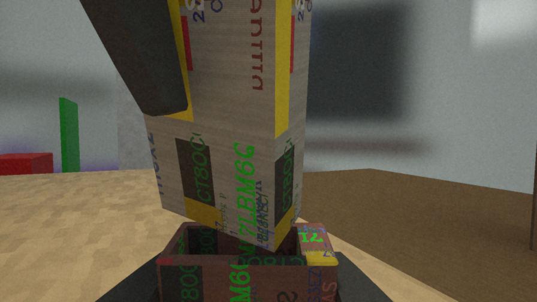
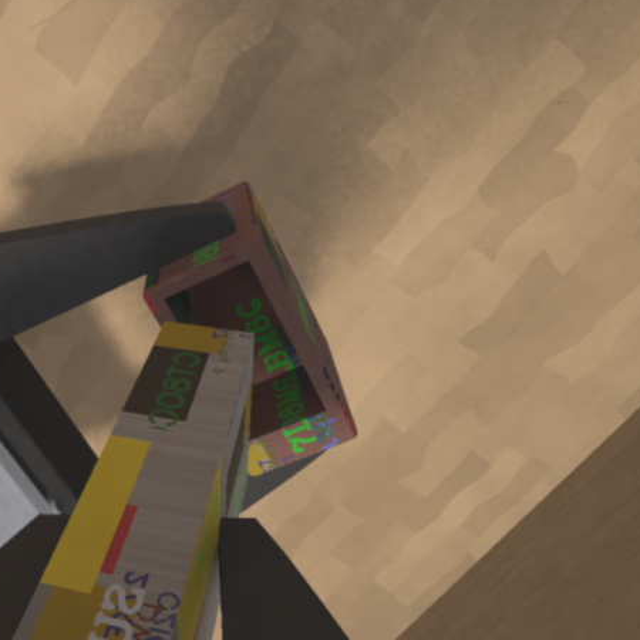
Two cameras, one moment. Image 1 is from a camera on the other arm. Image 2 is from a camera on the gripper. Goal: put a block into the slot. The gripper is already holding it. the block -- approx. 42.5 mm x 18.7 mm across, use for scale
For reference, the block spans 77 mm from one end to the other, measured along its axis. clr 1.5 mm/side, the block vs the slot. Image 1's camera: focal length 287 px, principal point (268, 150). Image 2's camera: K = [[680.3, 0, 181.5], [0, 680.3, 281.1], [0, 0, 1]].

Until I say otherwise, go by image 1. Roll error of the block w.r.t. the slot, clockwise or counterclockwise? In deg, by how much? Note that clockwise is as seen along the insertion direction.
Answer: clockwise, 27°
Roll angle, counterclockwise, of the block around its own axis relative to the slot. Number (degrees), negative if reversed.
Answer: -27
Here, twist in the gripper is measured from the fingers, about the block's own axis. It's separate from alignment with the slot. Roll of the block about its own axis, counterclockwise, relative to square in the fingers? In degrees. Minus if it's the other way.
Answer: 1
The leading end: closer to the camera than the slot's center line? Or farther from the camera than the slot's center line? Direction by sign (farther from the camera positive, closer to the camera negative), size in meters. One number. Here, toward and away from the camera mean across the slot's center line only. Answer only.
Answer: -0.0095
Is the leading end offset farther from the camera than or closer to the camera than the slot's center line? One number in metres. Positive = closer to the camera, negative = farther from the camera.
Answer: 0.0095
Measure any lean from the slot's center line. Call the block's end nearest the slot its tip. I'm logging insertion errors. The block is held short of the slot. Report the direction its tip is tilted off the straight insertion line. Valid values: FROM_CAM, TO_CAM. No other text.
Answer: FROM_CAM
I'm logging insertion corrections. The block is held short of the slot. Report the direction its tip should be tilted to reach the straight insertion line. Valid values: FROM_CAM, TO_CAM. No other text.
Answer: TO_CAM
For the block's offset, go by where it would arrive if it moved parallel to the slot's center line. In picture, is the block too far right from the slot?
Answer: No
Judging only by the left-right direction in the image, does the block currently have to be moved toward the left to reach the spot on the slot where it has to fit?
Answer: No
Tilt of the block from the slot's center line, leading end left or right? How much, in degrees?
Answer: right, 2°
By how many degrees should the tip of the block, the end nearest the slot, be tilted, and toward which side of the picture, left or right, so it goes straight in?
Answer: 2° to the left
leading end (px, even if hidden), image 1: (230, 213)
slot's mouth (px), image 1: (239, 239)
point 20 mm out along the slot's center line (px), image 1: (237, 188)
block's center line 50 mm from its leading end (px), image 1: (218, 56)
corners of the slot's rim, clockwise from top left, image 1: (187, 225), (296, 226), (302, 255), (168, 254)
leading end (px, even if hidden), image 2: (209, 403)
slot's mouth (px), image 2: (248, 356)
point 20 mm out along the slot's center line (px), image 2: (253, 406)
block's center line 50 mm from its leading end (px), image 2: (143, 607)
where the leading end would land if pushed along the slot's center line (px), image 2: (208, 367)
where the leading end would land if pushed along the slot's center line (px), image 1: (231, 253)
